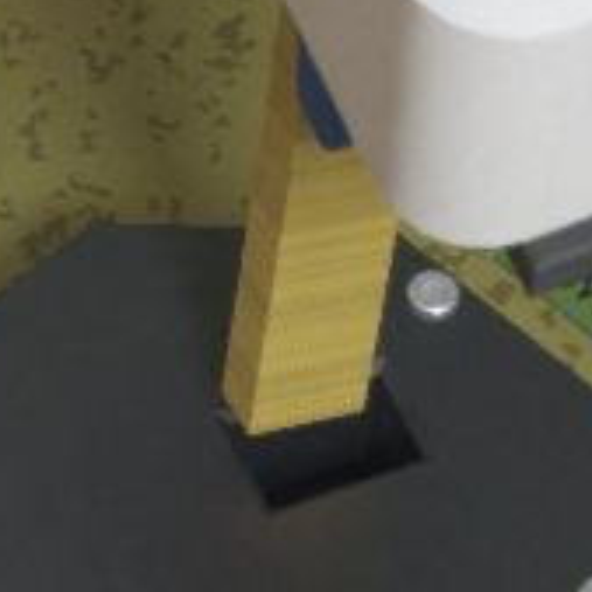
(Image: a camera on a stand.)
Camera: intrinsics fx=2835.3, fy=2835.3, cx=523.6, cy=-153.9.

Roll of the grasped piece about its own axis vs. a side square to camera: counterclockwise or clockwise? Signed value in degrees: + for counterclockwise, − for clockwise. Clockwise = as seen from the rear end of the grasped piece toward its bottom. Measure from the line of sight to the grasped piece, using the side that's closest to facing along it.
+31

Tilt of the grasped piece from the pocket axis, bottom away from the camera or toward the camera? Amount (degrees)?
toward, 15°

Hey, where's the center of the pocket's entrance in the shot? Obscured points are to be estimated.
(327, 434)

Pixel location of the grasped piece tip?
(292, 401)

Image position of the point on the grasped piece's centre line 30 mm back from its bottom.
(328, 186)

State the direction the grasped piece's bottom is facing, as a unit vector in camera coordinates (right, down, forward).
[-0.17, 0.87, 0.47]

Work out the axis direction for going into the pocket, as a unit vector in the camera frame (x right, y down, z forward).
[-0.13, 0.72, 0.68]

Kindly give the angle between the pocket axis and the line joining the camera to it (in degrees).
35°
